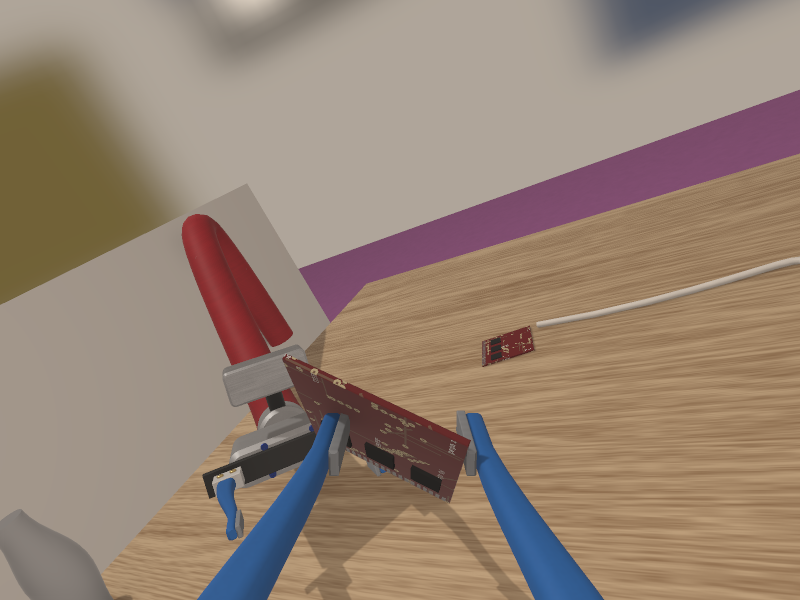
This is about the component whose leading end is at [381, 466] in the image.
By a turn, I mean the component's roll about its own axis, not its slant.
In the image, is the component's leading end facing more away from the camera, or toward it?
Away
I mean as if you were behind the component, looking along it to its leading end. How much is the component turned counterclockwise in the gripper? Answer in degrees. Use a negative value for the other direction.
-26
